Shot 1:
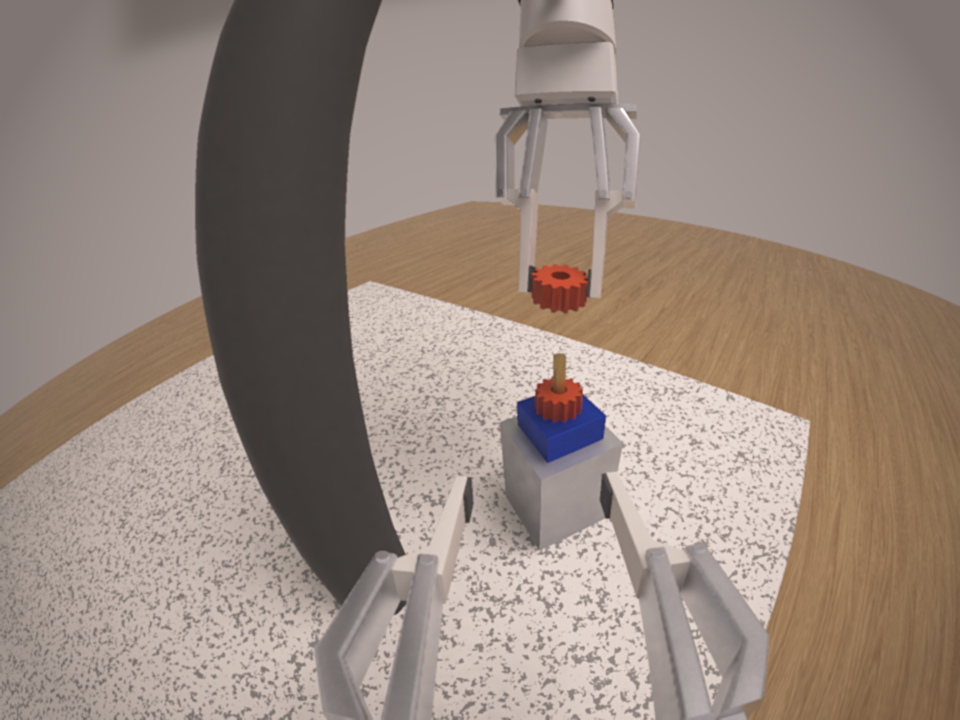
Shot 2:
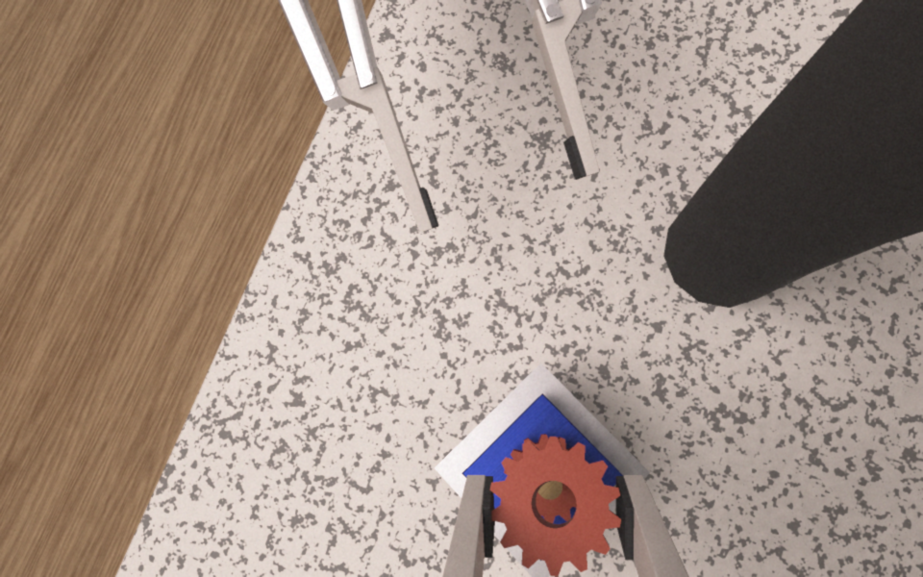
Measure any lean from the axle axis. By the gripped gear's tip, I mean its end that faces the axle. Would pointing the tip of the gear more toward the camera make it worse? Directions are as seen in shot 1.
No
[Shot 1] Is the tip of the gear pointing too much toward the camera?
No
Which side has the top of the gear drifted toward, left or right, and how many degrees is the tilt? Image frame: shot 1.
Right, 4°
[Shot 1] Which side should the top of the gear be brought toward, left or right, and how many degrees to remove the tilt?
Left, 4°
